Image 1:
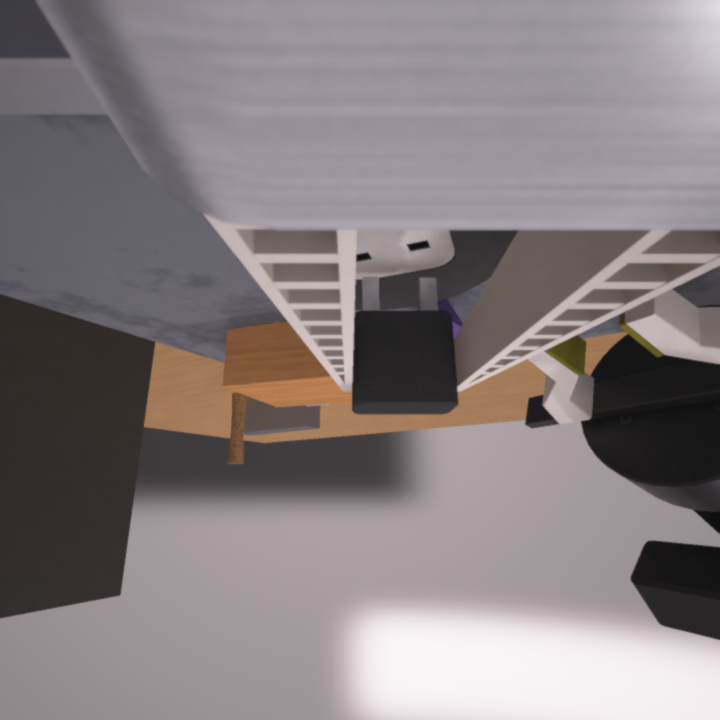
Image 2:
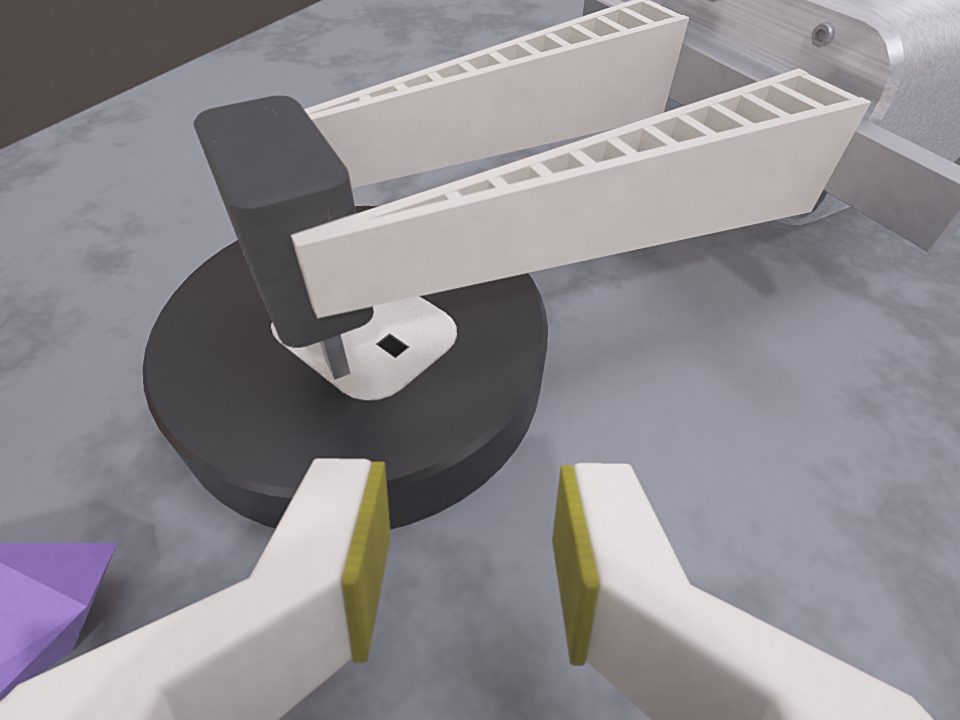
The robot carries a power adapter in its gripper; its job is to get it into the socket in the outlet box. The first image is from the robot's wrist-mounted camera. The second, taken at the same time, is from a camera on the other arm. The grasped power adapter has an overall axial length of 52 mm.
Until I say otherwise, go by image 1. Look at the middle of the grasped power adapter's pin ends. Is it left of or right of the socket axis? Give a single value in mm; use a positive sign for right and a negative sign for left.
3.3

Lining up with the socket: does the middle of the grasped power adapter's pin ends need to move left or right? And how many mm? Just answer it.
left, 3.3 mm

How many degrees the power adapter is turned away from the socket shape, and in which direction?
21° clockwise

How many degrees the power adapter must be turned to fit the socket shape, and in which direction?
21° counterclockwise

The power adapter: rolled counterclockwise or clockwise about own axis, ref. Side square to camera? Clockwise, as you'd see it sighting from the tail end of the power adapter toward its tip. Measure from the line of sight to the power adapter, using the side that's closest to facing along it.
clockwise

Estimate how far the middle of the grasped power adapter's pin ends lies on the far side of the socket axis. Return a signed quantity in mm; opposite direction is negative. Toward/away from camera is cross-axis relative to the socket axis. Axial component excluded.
12.0

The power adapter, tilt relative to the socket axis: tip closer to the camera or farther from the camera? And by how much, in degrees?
0 degrees
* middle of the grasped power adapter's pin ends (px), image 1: [398, 279]
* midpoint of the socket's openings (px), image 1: [388, 251]
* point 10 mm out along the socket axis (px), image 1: [389, 276]
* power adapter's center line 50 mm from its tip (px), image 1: [403, 405]
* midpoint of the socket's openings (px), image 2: [363, 325]
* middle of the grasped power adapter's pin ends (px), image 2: [323, 338]
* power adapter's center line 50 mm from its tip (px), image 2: [268, 149]
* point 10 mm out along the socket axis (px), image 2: [358, 297]
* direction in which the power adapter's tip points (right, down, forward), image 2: [-0.01, 0.65, 0.76]
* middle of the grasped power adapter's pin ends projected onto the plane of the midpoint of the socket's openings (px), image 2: [327, 352]
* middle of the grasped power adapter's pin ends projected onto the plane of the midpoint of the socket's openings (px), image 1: [398, 267]

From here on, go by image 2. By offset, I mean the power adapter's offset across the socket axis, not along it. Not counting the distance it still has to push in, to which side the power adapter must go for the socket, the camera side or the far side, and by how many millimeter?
To the far side, 6.6 mm.
